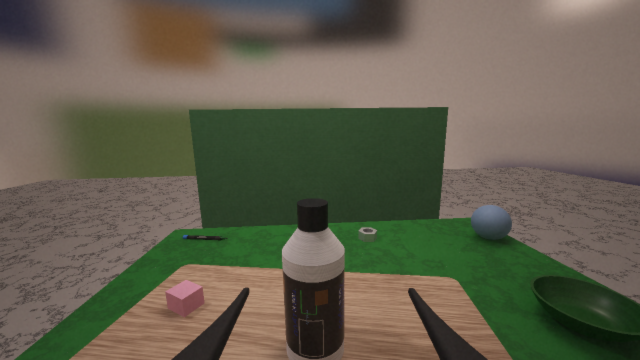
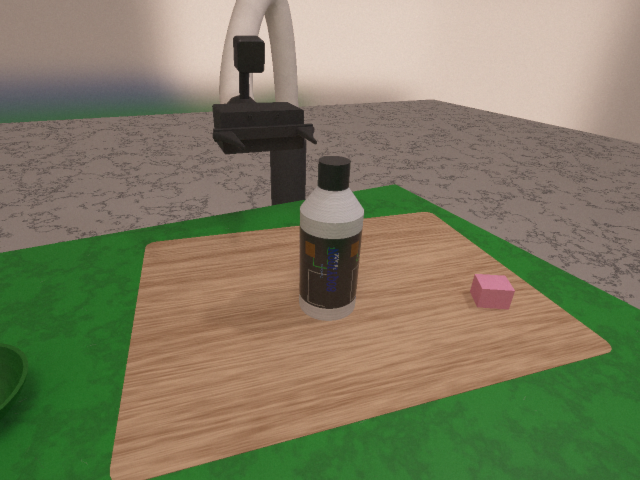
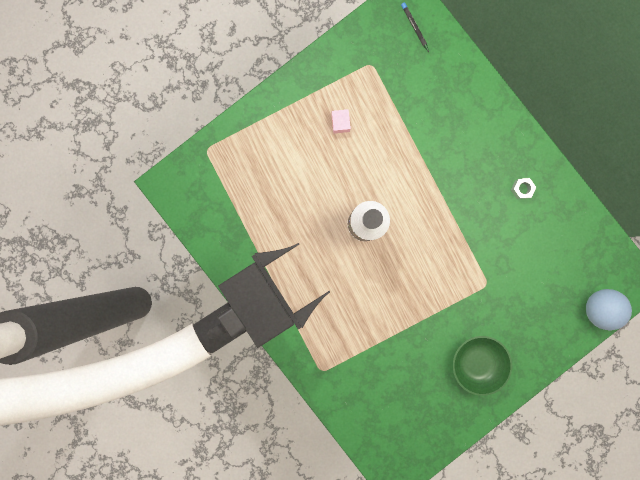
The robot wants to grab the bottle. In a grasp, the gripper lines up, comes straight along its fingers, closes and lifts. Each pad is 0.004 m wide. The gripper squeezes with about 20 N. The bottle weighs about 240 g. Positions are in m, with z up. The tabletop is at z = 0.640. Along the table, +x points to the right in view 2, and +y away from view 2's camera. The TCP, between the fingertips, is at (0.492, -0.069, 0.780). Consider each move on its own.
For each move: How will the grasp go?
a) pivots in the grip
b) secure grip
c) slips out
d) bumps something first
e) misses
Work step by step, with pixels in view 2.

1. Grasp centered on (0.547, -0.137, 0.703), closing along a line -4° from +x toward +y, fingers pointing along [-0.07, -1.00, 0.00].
Open fingertips: (292, 235) and (368, 240)
Their height above the table: 0.063 m
Way in: clear.
The fingers overlap it by 0.004 m from their tips.
They meet a corner or a slope.
That's too steep for friction to hold.
Answer: c

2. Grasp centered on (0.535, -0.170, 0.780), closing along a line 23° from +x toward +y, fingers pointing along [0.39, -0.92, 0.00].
Open fingertips: (276, 182) and (361, 173)
Their height above the table: 0.140 m
Way in: clear.
The fingers overlap it by 0.016 m from their tips.
Width at the pads: 0.027 m
Once gripped, the pads press on it about 5° from head-on.
Weight: about 240 g
Center of mass: (329, 250)
The pads can hold that.
Answer: b

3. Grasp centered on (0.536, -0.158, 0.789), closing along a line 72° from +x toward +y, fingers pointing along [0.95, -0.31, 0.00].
Open fingertips: (307, 176) and (334, 151)
Their height above the table: 0.149 m
Way in: clear.
The fingers overlap it by 0.003 m from their tips.
They meet a corner or a slope.
That's too steep for friction to hold.
Answer: c

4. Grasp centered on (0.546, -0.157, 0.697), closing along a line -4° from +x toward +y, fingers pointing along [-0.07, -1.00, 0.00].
Open fingertips: (289, 250) and (368, 255)
Their height above the table: 0.057 m
Way in: clear.
The fingers overlap it by 0.024 m from their tips.
Width at the pads: 0.057 m
Once gripped, the pads press on it about 10° from head-on.
Weight: about 240 g
Center of mass: (329, 250)
The pads can hold that.
Answer: b

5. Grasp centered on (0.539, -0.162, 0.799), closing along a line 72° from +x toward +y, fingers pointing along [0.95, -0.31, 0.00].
Open fingertips: (311, 165) and (338, 142)
Their height above the table: 0.159 m
Way in: clear.
Between the pads: nothing. They close 0.004 m to the side of it.
Answer: e
